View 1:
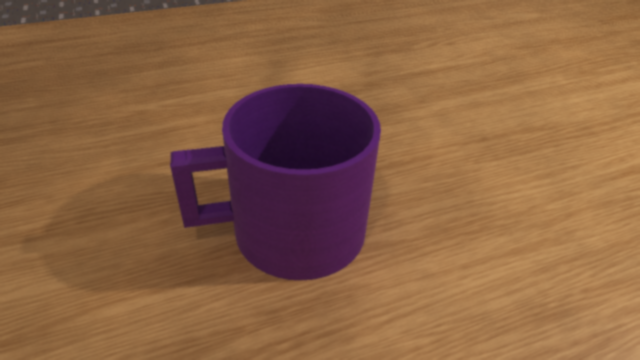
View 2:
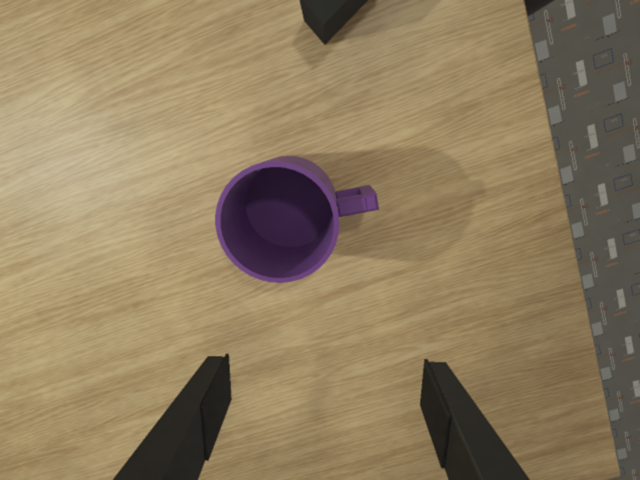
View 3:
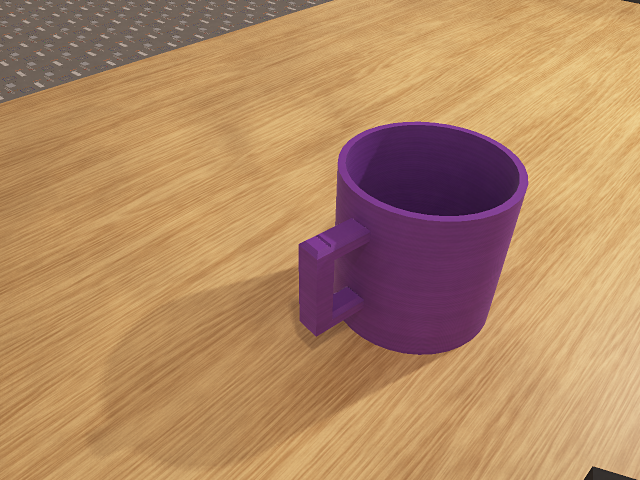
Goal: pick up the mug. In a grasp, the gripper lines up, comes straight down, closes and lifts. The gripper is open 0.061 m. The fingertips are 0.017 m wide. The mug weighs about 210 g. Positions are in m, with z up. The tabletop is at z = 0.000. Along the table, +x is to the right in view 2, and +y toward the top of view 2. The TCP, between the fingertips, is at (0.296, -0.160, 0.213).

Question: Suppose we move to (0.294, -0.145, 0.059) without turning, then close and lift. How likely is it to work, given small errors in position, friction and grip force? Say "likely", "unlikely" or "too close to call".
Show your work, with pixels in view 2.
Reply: Open fingertips: (282, 224) and (368, 226)
Their height above the table: 0.059 m
Way in: clear.
The fingers overlap it by 0.020 m from their tips.
Width at the pads: 0.005 m
Once gripped, the pads press on it about 5° from head-on.
Weight: about 210 g
Center of mass: (292, 210), 0.033 m horizontally from the middle of where it's gripped
The pads can hold that.
Answer: likely

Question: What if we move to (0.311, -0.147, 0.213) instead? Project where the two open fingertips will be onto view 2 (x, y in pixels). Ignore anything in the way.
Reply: (274, 340) and (472, 345)

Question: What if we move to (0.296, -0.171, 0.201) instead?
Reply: (240, 383) and (411, 388)

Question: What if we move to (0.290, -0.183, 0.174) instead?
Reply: (242, 368) and (382, 371)

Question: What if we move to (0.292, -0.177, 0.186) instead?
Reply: (241, 372) and (393, 376)

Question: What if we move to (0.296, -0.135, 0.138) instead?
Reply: (266, 240) and (389, 243)

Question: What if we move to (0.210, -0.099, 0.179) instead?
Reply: (14, 174) and (177, 177)

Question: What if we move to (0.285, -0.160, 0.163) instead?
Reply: (234, 307) and (369, 310)

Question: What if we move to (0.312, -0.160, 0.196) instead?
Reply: (286, 348) and (455, 353)
